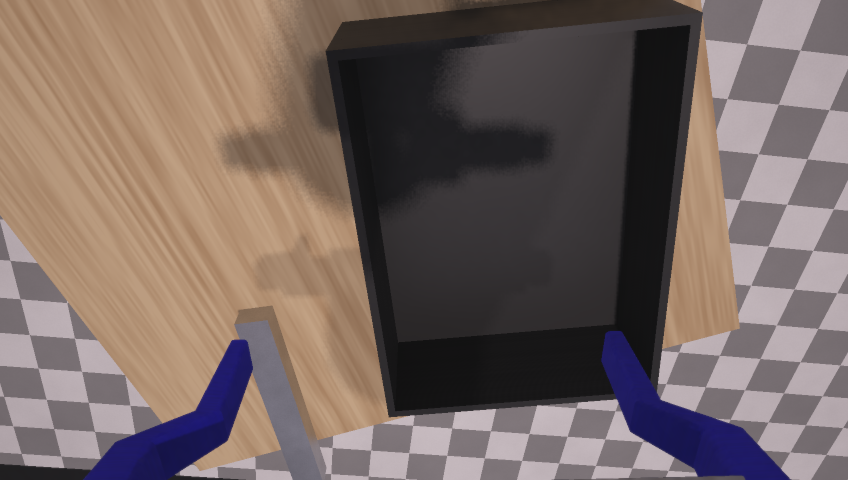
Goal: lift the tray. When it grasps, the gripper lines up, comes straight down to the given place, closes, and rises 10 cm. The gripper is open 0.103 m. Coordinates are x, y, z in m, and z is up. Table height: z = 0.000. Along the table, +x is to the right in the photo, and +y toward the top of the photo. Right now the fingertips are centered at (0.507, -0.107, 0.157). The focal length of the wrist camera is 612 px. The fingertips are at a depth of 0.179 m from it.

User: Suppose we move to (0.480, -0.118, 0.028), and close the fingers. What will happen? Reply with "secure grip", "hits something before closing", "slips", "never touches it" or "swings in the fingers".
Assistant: secure grip

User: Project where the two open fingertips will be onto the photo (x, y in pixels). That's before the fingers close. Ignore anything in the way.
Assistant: (259, 198) and (472, 193)

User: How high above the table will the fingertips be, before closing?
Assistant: 0.028 m

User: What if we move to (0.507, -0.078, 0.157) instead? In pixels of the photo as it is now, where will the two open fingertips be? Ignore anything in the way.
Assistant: (235, 269) and (619, 261)

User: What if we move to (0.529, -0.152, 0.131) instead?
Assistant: (343, 404) and (625, 397)

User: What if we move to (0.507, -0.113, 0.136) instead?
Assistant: (267, 328) and (584, 321)

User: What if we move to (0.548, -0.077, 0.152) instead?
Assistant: (388, 256) and (763, 248)
